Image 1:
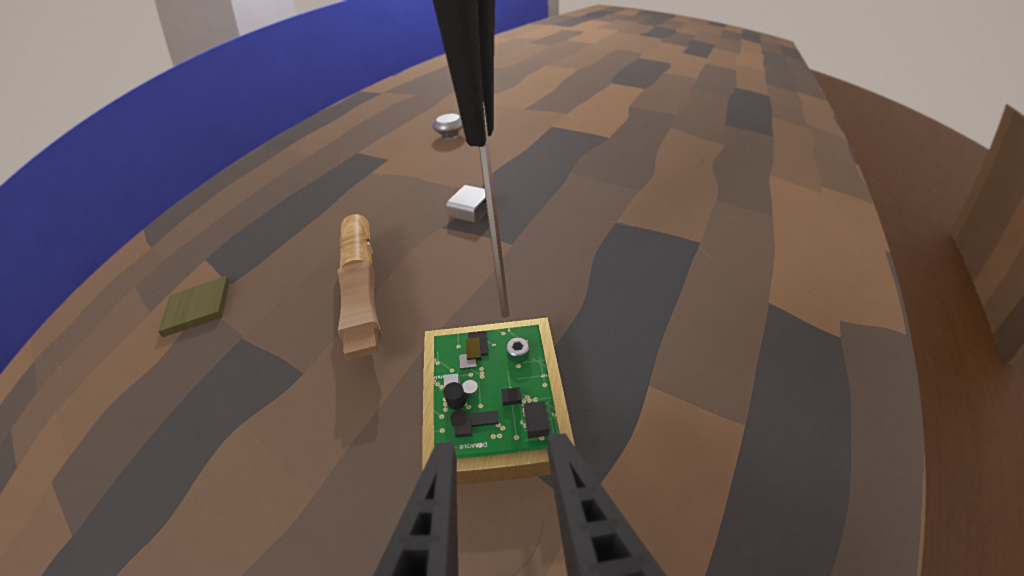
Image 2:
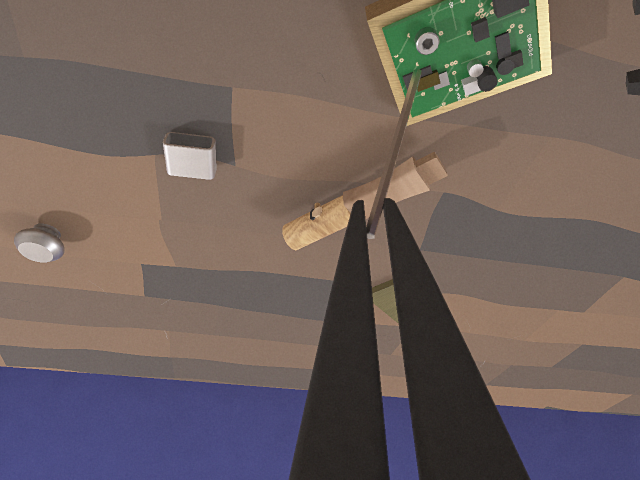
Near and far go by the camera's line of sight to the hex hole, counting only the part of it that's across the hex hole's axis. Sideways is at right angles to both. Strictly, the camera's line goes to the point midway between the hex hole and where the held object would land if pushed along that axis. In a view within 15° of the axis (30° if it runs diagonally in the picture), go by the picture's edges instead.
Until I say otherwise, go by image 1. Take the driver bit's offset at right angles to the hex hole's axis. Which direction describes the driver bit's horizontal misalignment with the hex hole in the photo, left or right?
Left

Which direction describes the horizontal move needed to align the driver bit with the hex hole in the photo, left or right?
Right

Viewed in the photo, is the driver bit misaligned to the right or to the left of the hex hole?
Left

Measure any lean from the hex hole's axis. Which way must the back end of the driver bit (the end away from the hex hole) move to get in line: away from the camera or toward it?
Toward it

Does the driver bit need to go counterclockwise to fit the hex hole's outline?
Yes

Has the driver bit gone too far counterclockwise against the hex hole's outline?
No

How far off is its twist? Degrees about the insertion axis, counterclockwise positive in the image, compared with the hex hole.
-19

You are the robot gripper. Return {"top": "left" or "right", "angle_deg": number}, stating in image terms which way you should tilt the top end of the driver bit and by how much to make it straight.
{"top": "right", "angle_deg": 2}

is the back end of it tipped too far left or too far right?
left

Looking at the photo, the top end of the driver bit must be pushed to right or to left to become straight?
right

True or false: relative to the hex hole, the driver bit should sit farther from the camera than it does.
False

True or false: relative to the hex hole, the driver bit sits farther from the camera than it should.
True

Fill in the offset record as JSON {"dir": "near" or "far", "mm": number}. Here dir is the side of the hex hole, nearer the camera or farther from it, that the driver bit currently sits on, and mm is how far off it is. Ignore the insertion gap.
{"dir": "far", "mm": 6}
